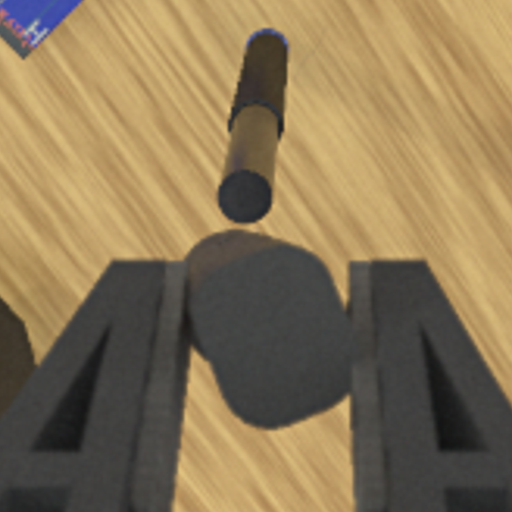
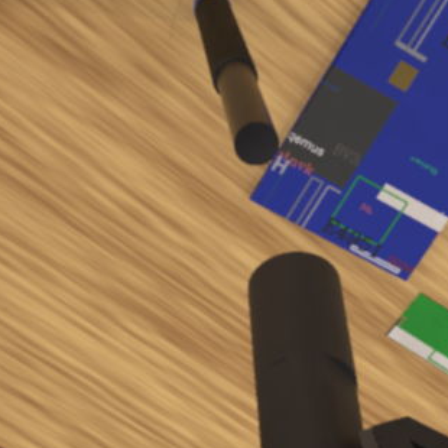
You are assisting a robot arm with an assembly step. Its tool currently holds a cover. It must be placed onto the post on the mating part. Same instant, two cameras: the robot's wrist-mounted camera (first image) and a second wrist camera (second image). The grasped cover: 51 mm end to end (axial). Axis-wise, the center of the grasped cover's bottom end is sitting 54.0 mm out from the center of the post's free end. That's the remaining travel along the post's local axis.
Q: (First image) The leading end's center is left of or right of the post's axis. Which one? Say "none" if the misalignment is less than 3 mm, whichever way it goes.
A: none

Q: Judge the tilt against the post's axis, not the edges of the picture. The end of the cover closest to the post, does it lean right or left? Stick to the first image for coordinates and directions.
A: It leans left.

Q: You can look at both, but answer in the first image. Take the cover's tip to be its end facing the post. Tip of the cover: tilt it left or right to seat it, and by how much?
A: Right by 4.2°

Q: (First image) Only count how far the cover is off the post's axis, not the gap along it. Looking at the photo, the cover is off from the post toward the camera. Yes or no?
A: Yes

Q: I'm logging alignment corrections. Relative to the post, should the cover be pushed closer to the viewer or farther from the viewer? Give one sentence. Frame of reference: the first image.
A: It should be pushed farther from the viewer.

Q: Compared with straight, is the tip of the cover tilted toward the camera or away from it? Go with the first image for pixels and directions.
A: The tip is tilted 16.5° away from the camera.
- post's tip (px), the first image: [245, 197]
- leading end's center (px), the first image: [235, 290]
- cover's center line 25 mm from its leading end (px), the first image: [252, 308]
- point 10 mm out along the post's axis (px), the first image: [242, 216]
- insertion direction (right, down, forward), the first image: [0.00, -0.26, 0.97]
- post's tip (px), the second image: [256, 143]
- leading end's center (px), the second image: [294, 285]
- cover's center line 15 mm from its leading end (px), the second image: [302, 358]
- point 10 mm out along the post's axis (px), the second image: [262, 160]
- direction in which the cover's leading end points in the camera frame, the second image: [-0.06, -0.69, 0.72]
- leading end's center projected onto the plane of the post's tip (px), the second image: [257, 167]
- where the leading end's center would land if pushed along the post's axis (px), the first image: [252, 169]
